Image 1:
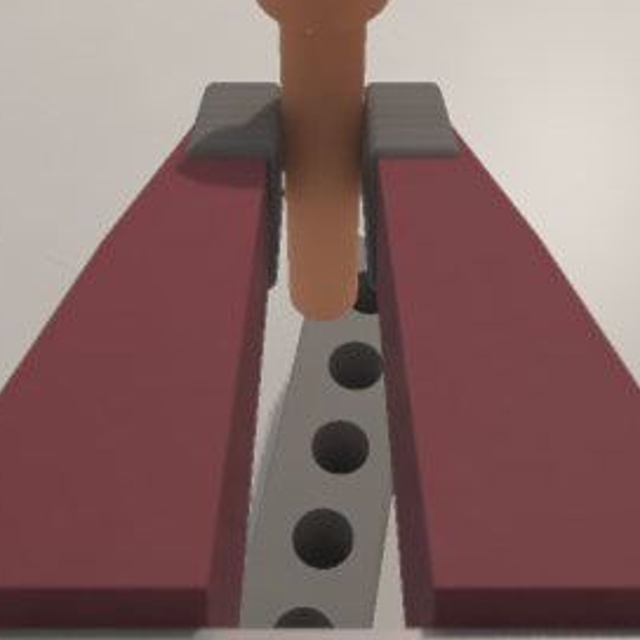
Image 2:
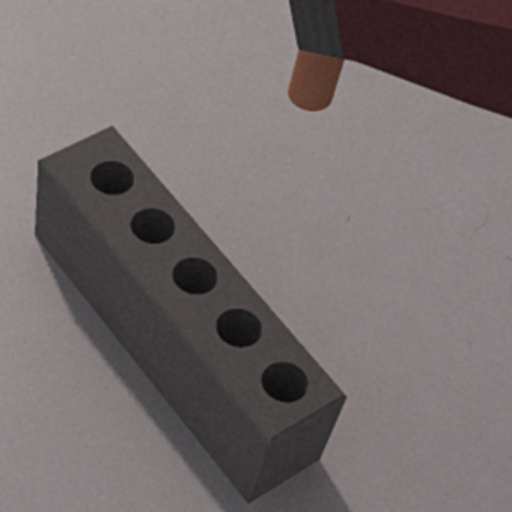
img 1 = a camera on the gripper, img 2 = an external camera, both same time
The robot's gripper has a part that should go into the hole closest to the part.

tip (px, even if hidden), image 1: (322, 296)
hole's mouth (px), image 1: (323, 538)
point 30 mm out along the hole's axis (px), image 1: (322, 468)
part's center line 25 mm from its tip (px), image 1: (322, 180)
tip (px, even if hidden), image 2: (309, 97)
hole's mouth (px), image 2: (239, 327)
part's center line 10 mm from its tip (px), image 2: (319, 62)
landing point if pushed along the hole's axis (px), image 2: (242, 330)
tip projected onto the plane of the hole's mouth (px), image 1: (323, 544)

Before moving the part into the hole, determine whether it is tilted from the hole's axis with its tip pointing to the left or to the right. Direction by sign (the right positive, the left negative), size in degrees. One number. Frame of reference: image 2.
0
